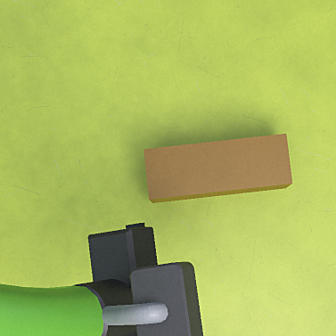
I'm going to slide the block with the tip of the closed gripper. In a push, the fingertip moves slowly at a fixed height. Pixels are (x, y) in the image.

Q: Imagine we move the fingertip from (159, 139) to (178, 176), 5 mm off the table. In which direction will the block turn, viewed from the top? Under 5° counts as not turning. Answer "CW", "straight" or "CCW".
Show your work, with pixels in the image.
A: In the image, it goes mostly down.
The center of mass is at (217, 169).
The push's line passes left of the center of mass.
Pushing down, left of the center of mass, turns it counterclockwise.
Answer: CCW
